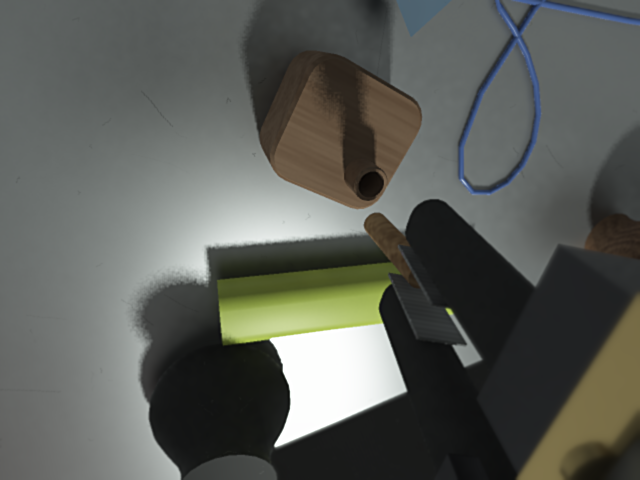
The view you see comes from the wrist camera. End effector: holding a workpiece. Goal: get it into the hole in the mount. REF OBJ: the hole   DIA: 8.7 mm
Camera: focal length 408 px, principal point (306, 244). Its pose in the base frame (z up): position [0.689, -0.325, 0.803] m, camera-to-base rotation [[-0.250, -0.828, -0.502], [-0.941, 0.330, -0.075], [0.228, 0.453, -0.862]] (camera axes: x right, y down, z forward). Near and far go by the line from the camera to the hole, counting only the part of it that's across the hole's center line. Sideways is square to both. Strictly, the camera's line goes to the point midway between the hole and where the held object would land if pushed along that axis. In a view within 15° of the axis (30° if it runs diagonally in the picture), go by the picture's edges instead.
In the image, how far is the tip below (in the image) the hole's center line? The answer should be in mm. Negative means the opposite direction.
+7.7
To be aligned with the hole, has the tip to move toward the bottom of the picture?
No
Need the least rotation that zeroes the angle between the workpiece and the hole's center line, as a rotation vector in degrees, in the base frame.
[0, 0, 0]
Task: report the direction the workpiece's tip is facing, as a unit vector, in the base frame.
[0.00, 0.00, -1.00]
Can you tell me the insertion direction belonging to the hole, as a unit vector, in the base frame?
[0.00, 0.00, -1.00]
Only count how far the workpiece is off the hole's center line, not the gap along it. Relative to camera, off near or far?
Far
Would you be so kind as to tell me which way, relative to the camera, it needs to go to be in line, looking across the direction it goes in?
Toward the camera
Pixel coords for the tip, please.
(374, 223)
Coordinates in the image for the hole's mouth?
(371, 184)
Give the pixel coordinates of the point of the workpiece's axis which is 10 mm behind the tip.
(387, 237)
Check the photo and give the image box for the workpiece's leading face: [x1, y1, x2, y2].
[363, 212, 386, 234]
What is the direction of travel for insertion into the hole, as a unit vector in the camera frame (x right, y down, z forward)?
[-0.23, -0.45, 0.86]
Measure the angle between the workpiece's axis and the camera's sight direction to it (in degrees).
33
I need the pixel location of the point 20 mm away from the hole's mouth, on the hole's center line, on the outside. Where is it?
(397, 208)
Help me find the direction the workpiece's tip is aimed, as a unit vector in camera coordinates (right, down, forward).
[-0.23, -0.45, 0.86]
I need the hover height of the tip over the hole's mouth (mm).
6.7
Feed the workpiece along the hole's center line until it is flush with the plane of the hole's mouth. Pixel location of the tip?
(367, 215)
